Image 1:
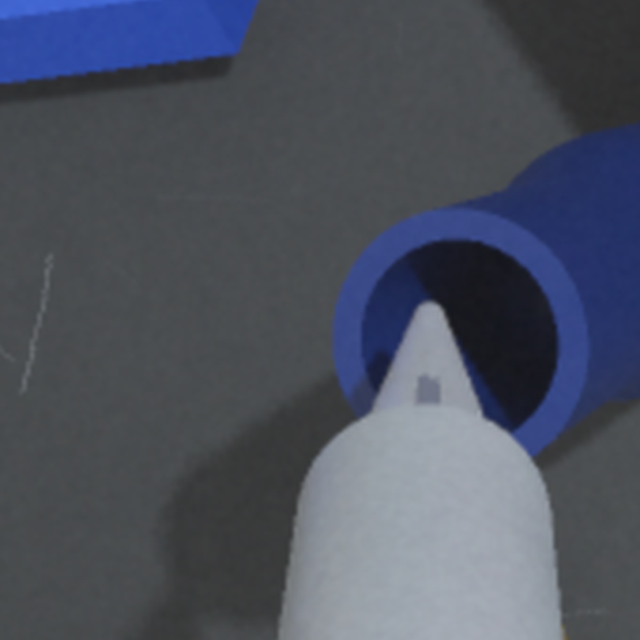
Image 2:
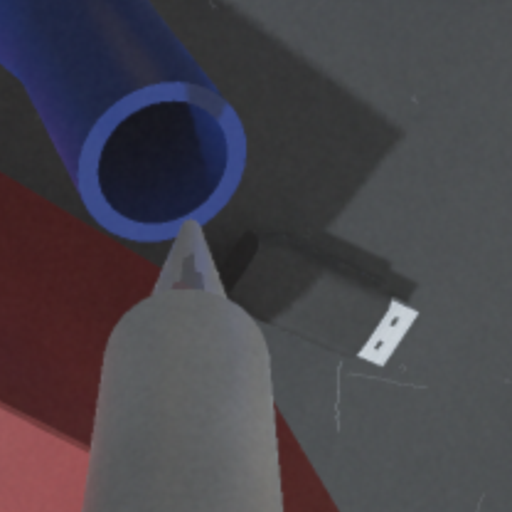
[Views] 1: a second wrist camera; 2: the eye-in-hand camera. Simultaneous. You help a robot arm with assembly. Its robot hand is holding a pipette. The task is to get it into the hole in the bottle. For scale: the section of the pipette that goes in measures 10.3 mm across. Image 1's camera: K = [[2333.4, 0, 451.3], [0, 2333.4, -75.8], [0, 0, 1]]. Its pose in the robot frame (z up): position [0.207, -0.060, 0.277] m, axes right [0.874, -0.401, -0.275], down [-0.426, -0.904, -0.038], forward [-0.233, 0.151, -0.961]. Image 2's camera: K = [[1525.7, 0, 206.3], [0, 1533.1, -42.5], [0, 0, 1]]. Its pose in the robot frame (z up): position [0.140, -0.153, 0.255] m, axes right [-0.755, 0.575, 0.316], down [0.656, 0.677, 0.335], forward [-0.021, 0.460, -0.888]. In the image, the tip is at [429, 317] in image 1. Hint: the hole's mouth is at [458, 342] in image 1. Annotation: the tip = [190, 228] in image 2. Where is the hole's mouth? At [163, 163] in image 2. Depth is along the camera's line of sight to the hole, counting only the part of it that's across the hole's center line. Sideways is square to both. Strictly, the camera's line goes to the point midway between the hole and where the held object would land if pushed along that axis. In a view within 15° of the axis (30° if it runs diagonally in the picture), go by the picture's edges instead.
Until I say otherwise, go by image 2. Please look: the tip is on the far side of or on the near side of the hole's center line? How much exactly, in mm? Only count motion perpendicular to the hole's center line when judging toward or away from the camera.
far side, 2.7 mm

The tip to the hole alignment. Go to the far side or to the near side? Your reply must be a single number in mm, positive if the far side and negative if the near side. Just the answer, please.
-2.7

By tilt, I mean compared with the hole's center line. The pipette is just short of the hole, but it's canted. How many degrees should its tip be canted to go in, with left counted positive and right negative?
+11°

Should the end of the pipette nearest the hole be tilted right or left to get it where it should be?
left

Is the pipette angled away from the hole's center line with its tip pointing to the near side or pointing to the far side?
far side

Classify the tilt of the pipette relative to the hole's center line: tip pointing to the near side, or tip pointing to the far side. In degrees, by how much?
far side, 17°

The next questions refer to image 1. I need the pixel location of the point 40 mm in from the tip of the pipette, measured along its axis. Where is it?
[422, 589]

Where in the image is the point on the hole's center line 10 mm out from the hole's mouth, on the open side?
[419, 361]

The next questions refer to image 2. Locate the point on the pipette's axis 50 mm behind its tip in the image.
[183, 476]

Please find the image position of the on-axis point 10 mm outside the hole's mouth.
[191, 206]

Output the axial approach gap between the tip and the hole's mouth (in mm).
9.4 mm

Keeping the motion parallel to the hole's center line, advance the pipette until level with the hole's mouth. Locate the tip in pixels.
[164, 187]

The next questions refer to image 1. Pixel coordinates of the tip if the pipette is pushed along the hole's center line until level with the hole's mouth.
[465, 301]

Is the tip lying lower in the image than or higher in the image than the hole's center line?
higher

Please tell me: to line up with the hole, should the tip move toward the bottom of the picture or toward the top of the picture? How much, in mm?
down, 2.5 mm
